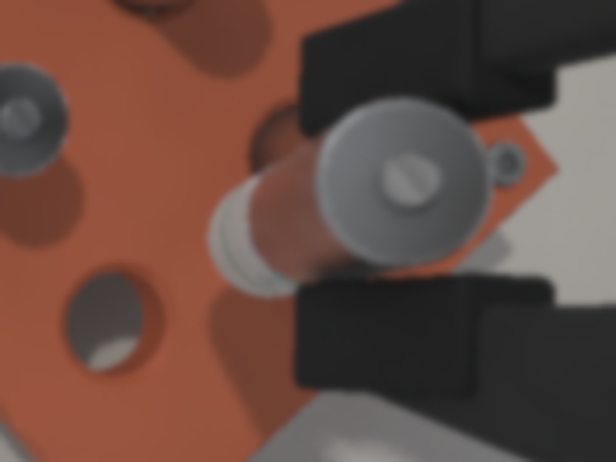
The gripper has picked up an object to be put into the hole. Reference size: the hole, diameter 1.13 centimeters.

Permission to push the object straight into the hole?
Not yet. Tilt the object's rear end 4° toward the bottom of the picture and 18° further from the camera, pivoting on its tip. Shift the object 10 mm toward the bottom of the picture and 2 mm nearer to the camera. Then guide it straight in.
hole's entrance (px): [119, 324]
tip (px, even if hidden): [268, 238]
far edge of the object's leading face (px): [326, 245]
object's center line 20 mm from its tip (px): [318, 218]
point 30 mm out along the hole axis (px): [253, 353]
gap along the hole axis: 26 mm
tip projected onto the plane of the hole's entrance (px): [150, 231]
